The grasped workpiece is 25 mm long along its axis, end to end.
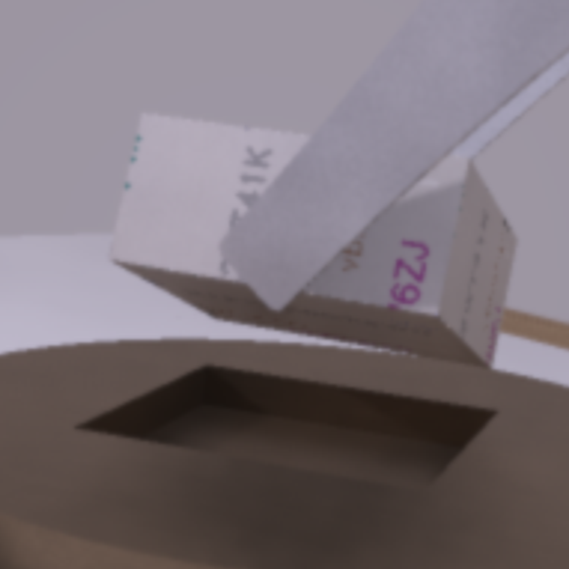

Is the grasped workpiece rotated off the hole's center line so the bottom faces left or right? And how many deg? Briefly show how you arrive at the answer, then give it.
Bottom at x=312, y=317
10 mm back along its center line: x=324, y=262
If it were straight, that would be at x=317, y=261
The difference has a component of 6.9 px right
At about 5.71 px/mm, that's 6.9 / 5.71 = 1.2 mm
Its rear end leans asin(1.2 / 10) = 7° that way, so its bottom points left
So: left, 7 degrees
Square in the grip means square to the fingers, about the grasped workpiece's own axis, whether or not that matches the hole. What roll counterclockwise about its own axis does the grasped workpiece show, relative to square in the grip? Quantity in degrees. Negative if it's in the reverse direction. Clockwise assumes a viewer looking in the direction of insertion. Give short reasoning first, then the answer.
Across its bottom, its midline runs from x=167, y=292 to x=467, y=345
Square in the fingers, that would run from x=166, y=292 to x=467, y=345
So it's rolled about 1° clockwise
So: -1
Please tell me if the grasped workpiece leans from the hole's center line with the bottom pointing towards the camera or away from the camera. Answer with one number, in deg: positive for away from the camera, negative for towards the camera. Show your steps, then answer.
If it were straight, the grasped workpiece would be seen about 80° from end-on
It's seen about 97° from end-on
Its rear end leans 97 - 80 = 17° away from the camera, so its bottom points towards the camera
So: -17
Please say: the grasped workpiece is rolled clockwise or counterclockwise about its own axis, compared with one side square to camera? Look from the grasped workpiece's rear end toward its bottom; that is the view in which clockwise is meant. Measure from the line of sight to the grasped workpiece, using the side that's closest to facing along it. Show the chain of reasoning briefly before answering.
Across its bottom, its midline runs from x=167, y=292 to x=467, y=345
Square to the camera, that would run from x=157, y=284 to x=468, y=351
So it's rolled about 17° clockwise
So: clockwise
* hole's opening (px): x=300, y=418
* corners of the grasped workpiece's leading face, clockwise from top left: x=108, y=259, x=437, y=315, x=492, y=369, x=216, y=319
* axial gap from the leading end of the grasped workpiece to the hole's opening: 17.6 mm
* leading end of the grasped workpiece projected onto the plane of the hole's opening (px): x=303, y=415
